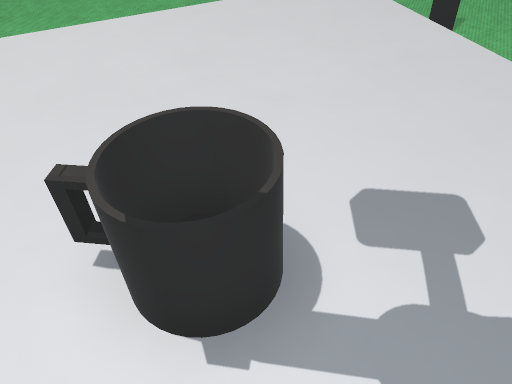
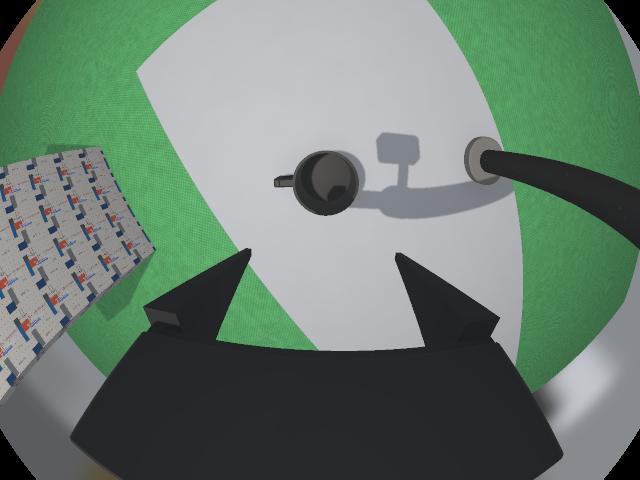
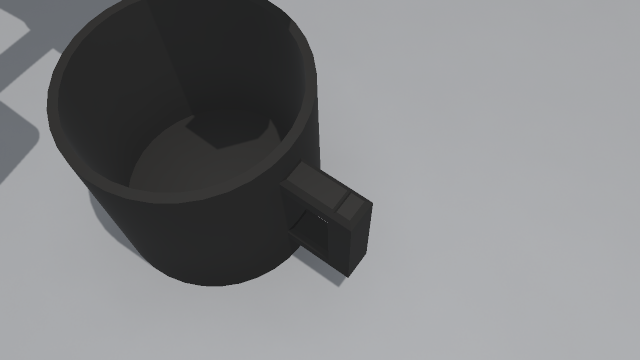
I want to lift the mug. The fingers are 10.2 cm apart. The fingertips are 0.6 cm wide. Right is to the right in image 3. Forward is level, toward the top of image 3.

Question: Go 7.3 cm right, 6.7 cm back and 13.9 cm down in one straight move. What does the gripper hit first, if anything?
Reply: Nothing
